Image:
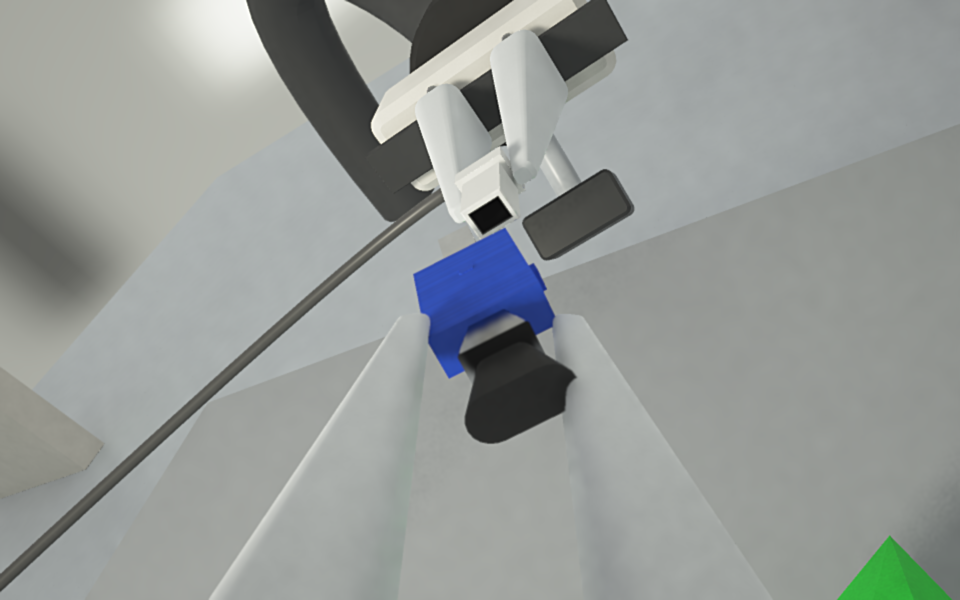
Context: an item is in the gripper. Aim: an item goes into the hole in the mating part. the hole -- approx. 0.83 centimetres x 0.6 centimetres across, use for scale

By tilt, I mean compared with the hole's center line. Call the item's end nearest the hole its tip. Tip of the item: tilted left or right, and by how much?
Left by 9°
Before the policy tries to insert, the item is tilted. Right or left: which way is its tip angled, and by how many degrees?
Left, 9 degrees
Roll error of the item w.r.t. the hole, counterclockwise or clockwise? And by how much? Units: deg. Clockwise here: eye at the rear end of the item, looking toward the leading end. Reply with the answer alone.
Clockwise, 9°
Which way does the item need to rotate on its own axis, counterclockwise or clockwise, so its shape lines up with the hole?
Counterclockwise
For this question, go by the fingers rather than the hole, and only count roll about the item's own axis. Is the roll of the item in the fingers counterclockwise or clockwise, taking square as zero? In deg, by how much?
Counterclockwise, 25°
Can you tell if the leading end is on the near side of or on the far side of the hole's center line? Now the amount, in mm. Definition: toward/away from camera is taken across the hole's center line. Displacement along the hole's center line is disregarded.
Far side, 4.2 mm
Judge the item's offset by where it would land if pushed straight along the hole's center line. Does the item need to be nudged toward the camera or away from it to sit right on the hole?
Toward it
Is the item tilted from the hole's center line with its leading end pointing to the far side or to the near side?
Far side
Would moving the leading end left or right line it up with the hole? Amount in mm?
Right, 7.7 mm
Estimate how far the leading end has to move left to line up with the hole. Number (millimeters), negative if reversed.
-7.7
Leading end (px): (457, 241)
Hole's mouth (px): (490, 215)
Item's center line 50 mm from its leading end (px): (493, 333)
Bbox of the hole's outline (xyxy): [469, 197, 511, 233]
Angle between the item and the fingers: 11°
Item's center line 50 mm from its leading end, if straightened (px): (447, 364)
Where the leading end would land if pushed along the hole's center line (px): (458, 229)
